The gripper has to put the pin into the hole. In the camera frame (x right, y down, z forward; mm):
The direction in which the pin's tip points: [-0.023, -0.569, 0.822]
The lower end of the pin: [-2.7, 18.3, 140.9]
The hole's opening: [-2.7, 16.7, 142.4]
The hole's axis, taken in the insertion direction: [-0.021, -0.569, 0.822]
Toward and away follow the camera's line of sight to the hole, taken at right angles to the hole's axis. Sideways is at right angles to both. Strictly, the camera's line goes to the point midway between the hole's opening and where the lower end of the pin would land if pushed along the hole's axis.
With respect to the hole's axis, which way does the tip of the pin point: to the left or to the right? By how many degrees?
0 deg

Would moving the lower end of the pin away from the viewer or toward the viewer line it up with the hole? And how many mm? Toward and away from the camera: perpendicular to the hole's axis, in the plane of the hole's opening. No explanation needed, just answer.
0.4 mm toward

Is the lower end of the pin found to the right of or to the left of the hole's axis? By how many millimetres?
0.1 mm left
